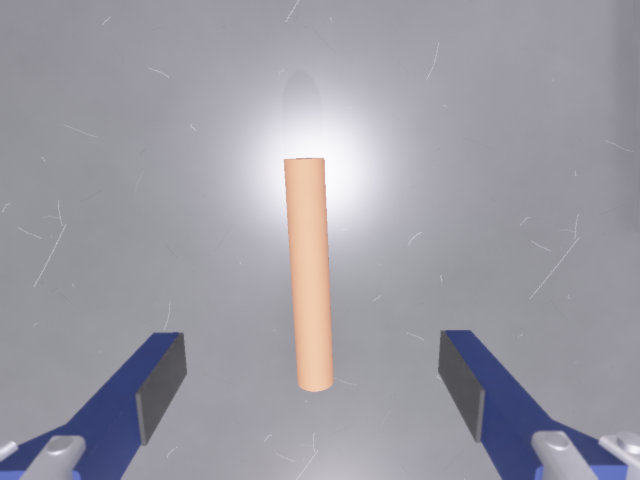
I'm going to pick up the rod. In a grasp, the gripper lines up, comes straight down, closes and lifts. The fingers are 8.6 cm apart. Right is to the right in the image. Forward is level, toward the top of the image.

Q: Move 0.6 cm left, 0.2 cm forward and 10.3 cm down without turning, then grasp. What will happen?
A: It's held firmly, and lifts cleanly.

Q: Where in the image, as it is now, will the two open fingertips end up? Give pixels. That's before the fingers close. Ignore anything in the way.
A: [230, 262] and [378, 261]

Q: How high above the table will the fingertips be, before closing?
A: 0.7 cm

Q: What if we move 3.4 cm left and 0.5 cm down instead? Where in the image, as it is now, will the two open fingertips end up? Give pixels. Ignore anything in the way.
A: [93, 345] and [339, 343]

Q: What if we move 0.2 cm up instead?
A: [183, 355] and [440, 353]

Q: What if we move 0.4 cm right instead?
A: [198, 353] and [451, 350]

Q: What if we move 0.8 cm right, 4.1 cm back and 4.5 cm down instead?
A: [238, 385] and [421, 383]

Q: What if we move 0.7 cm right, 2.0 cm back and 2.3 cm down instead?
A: [223, 369] and [435, 367]

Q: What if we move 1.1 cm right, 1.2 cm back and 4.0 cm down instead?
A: [242, 332] and [436, 330]

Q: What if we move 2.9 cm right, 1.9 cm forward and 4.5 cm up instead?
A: [245, 375] and [631, 372]

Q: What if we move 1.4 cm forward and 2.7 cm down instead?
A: [204, 287] and [421, 285]
